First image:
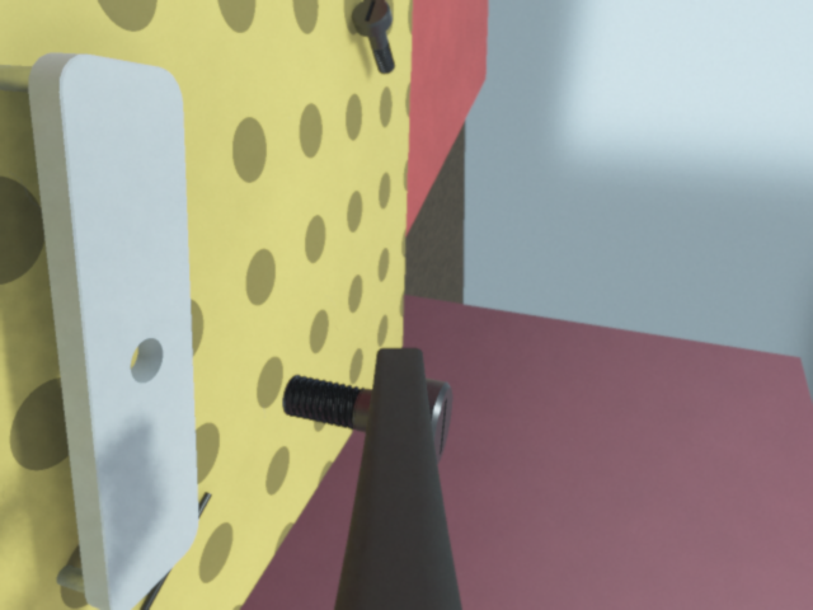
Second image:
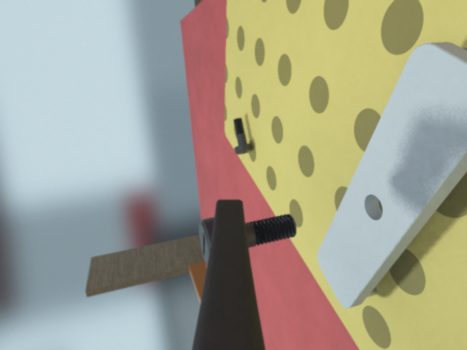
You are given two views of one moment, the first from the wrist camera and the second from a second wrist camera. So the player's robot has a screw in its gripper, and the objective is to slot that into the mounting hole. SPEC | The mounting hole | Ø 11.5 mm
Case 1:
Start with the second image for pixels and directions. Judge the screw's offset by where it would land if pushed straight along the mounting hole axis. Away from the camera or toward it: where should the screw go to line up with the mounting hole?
Away from it

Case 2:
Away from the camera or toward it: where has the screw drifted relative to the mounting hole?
Toward it
